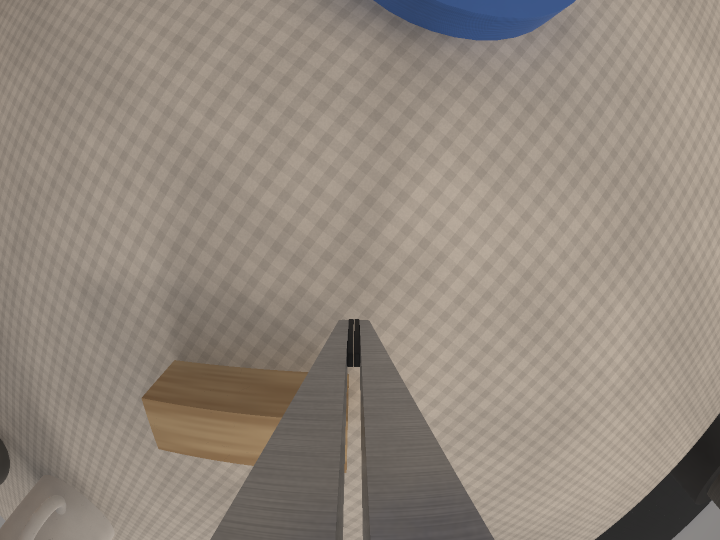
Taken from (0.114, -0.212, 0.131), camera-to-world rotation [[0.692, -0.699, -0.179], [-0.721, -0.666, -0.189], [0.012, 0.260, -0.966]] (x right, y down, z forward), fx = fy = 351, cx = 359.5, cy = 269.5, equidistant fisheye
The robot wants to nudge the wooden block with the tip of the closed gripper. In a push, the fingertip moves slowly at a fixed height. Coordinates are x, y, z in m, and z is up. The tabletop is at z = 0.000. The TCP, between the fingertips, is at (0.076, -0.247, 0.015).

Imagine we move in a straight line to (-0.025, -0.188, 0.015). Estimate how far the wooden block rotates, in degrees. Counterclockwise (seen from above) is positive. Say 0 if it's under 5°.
0

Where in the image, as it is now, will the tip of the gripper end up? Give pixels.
(116, 377)

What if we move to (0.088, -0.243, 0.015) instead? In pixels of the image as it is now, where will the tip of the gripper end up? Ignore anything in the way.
(369, 294)

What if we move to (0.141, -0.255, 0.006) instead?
(489, 209)
